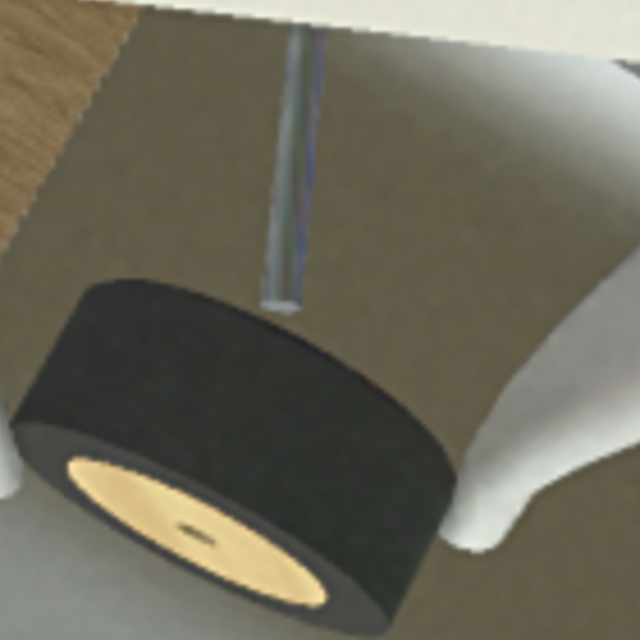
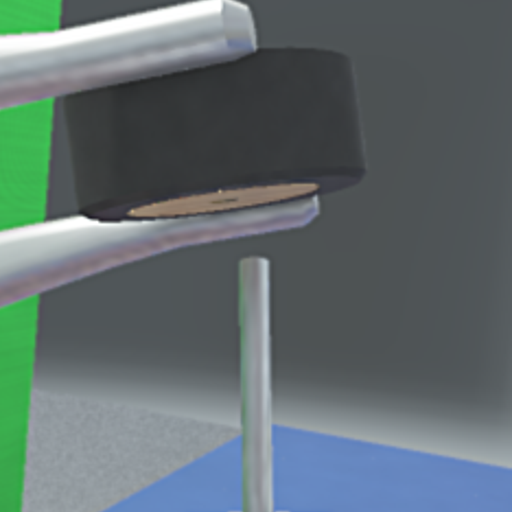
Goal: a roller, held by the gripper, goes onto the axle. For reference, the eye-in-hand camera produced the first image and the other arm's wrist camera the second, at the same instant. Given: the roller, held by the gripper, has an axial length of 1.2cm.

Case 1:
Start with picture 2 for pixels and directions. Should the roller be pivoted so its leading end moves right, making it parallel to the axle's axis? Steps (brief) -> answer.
Leading end at [223, 201]
10 mm back along its center line: [210, 109]
If it were straight, that would be at [223, 119]
The difference has a component of 11.7 px left
At about 9.1 px/mm, that's 11.7 / 9.1 = 1.3 mm
Its rear end leans asin(1.3 / 10) = 7° that way, so its leading end points right
Answer: No
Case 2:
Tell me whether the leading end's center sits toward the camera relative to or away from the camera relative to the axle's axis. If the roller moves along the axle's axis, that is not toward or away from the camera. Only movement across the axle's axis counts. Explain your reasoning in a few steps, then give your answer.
Picture 2: leading end at [223, 201], axle at [253, 262]
Picture 1: leading end at [272, 391], axle at [280, 306]
Let g be the gap along the axis, d the offset away from picture 2's camera, and s the offset to the right in picture 2
s ≈ -3.1 mm
In picture 2 it looks 6.7 mm out along the axis: 0.93 g - 0.38 d - 0.01 s = 6.7
In picture 1 it looks 0.0 mm across the axis (right is positive): 0.98 d + 0.21 s = 0.0
Solving: g = 7.4 mm, d = 0.7 mm
Answer: Away
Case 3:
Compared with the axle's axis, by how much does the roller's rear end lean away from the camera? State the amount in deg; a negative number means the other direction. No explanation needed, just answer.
-20
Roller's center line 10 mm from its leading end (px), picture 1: [211, 506]
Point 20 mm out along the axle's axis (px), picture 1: [255, 561]
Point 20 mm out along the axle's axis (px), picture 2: [251, 96]
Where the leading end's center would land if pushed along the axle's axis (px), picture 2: [224, 265]
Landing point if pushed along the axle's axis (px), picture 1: [282, 294]
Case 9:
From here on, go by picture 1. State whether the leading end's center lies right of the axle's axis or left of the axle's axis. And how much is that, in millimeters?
0.0 mm
